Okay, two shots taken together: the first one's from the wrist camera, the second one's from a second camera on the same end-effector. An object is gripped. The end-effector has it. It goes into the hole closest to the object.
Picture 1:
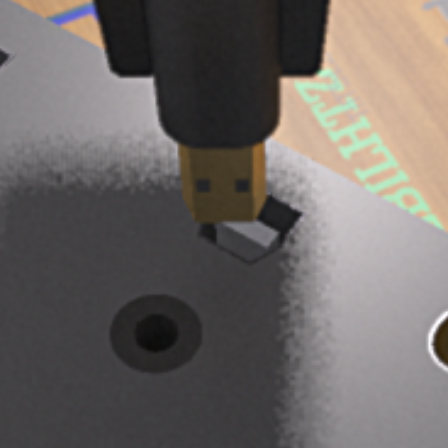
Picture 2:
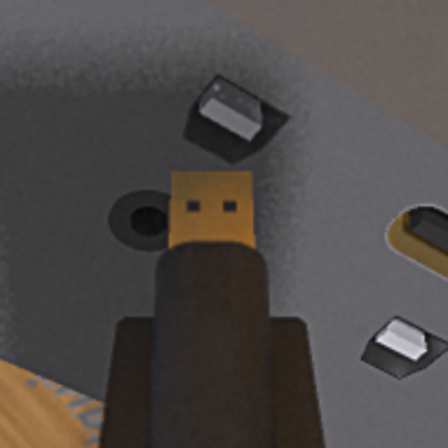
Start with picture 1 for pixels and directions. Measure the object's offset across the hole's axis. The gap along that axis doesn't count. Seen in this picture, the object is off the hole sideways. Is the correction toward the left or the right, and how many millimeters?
Toward the right, 2.1 mm
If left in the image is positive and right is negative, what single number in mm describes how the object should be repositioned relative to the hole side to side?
-2.1 mm
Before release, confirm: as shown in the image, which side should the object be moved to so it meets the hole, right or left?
Right
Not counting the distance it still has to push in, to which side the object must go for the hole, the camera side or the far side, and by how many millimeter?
To the far side, 2.9 mm.
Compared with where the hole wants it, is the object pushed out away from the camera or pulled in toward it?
Pulled in
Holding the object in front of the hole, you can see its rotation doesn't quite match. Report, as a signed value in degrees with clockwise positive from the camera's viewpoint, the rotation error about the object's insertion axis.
-34 degrees
